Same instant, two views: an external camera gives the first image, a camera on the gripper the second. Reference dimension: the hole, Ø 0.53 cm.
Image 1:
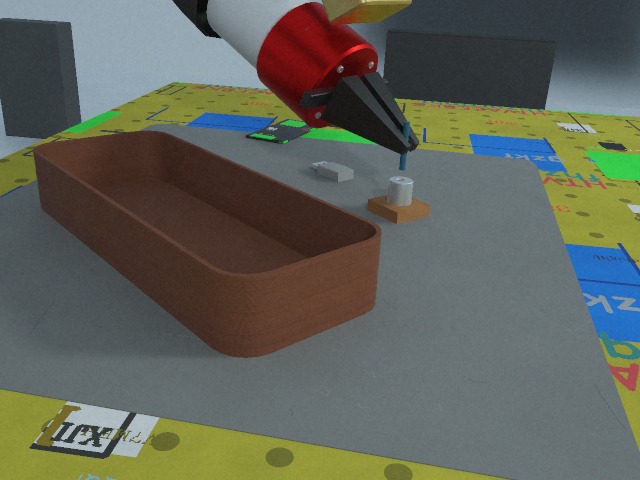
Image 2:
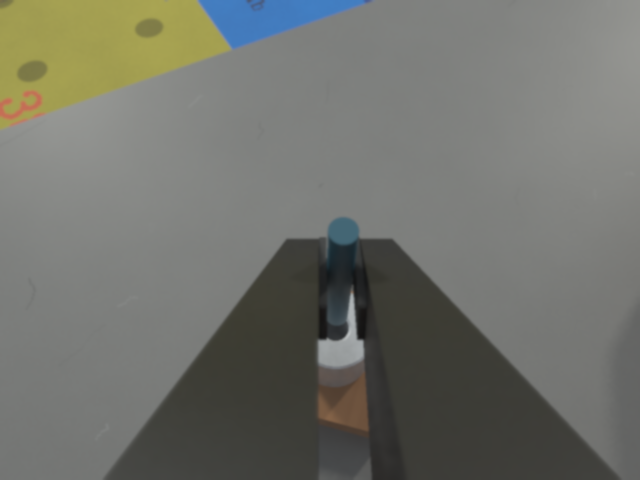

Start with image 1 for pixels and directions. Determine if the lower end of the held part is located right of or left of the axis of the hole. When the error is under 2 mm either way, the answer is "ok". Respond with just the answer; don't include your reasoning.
ok
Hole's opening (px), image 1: (401, 179)
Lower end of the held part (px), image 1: (402, 169)
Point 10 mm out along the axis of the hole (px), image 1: (402, 165)
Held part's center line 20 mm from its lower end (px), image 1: (405, 139)
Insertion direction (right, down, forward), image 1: [-0.05, 0.91, 0.40]
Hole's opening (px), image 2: (335, 327)
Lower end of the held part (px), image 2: (336, 314)
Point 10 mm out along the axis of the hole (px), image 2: (337, 309)
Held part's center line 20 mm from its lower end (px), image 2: (340, 268)
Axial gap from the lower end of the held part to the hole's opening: 7.2 mm
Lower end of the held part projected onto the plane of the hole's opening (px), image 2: (335, 327)
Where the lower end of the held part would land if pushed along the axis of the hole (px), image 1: (401, 179)
